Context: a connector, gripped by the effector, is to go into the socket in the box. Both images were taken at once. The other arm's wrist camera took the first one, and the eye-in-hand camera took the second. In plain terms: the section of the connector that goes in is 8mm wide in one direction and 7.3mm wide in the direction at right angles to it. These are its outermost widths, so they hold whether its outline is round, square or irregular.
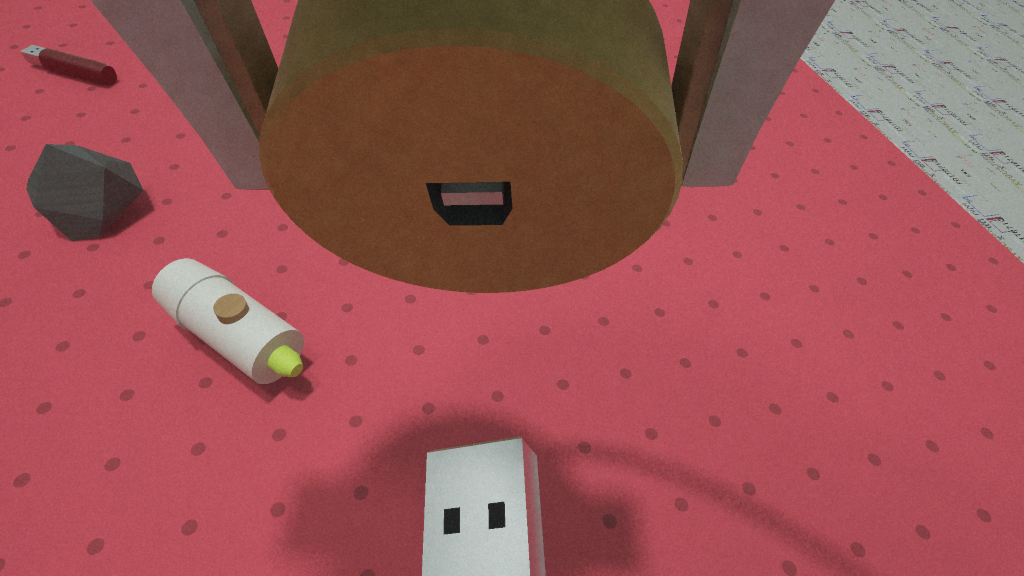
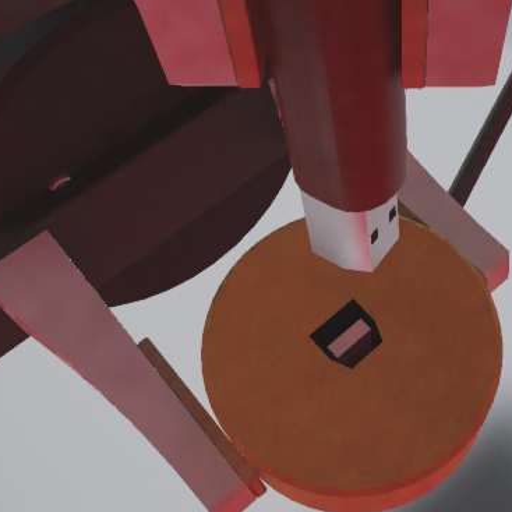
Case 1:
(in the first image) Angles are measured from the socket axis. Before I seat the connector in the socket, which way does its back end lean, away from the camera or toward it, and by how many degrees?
Toward the camera, by 9 degrees.
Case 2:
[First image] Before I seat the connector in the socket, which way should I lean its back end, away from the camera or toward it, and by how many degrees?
Away from the camera, by 9 degrees.
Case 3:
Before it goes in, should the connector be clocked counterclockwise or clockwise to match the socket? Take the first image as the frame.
clockwise
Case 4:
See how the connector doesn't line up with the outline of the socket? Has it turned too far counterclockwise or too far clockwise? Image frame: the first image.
counterclockwise
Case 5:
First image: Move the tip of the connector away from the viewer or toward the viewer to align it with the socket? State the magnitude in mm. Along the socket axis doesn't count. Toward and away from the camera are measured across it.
0.3 mm away
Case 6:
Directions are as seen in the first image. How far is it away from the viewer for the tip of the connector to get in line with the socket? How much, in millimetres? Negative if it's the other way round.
+0.3
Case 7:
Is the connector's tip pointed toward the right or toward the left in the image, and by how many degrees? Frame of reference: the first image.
Toward the left, 3°
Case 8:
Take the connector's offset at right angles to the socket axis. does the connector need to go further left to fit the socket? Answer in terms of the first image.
yes
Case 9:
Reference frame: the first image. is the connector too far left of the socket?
no
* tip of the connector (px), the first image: [488, 456]
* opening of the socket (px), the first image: [472, 205]
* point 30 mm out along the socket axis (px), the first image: [454, 510]
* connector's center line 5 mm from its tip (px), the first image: [490, 519]
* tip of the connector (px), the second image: [359, 242]
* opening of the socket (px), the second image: [349, 335]
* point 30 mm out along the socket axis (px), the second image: [339, 238]
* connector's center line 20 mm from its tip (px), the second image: [343, 116]
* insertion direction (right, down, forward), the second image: [0.00, 0.48, 0.88]
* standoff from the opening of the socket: 25.7 mm
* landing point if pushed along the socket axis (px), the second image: [363, 324]
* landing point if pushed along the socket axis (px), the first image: [497, 204]
